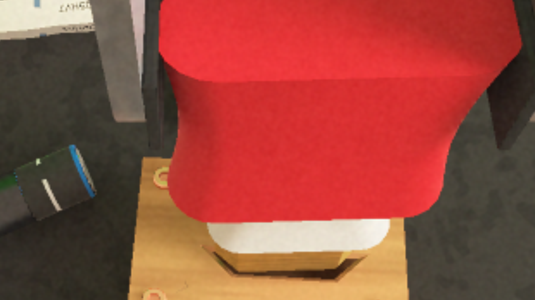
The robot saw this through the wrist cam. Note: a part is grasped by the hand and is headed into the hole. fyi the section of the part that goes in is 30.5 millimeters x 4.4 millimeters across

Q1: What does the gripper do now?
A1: Twist the part 5° clockwise, as seen from its rear end. Then guide it straight in.
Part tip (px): x=285, y=261
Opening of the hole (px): x=284, y=264
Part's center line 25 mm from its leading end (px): x=297, y=211
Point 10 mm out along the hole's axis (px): x=288, y=246
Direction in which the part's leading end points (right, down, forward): [0.00, 0.46, 0.89]
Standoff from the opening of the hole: 1 mm
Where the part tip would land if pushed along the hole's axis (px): x=285, y=263
